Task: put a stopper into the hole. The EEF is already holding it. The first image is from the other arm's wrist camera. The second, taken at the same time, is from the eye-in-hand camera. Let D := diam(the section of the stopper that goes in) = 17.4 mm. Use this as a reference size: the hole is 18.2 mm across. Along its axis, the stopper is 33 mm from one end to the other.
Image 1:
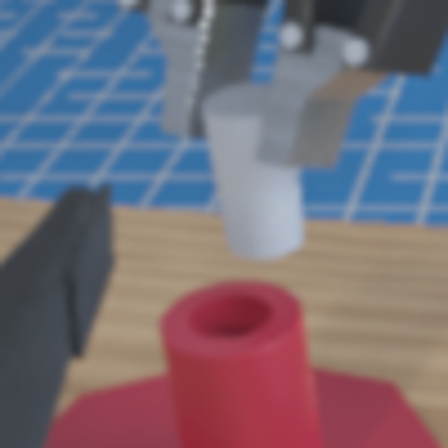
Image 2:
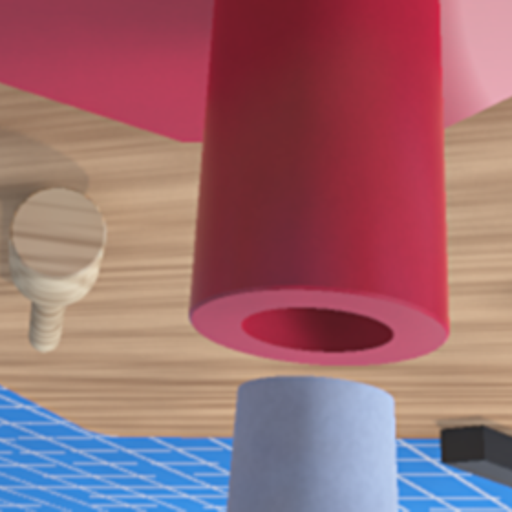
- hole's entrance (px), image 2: (316, 331)
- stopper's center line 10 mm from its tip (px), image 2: (312, 497)
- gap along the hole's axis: 11.1 mm
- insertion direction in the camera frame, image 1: [0.08, 0.93, 0.36]
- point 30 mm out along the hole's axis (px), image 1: (211, 189)
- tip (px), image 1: (265, 240)
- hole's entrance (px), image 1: (230, 316)
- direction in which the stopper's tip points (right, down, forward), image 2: [0.10, -0.85, 0.52]
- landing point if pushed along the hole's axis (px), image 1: (271, 284)
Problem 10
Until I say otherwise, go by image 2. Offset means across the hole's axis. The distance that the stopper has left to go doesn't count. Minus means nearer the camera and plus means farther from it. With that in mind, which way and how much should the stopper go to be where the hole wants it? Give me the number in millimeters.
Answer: +14.4 mm
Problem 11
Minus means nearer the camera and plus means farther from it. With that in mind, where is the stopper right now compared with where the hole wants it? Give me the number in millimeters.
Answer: -14.4 mm
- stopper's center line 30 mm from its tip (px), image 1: (248, 112)
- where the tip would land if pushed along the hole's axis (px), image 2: (317, 292)
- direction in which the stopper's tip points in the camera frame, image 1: [0.08, 0.93, 0.36]
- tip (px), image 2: (314, 396)
